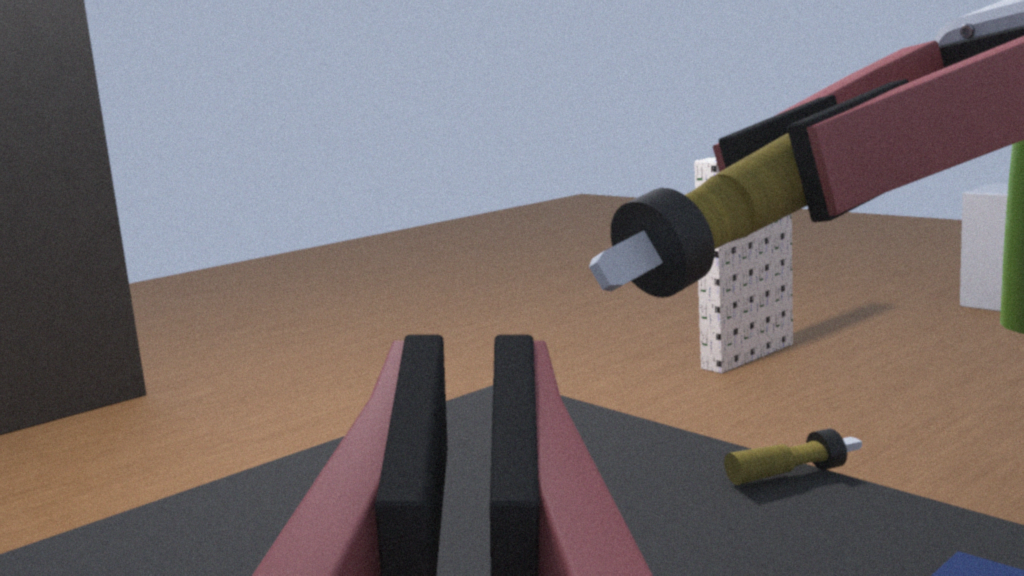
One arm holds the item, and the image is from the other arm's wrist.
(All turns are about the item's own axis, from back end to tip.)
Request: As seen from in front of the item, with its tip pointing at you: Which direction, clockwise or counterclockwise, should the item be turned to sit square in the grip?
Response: clockwise
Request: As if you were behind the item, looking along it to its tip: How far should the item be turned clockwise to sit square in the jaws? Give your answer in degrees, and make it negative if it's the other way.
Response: -19
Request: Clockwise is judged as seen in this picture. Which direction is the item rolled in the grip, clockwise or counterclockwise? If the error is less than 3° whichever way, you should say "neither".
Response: counterclockwise
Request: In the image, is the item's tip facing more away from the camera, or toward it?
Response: toward
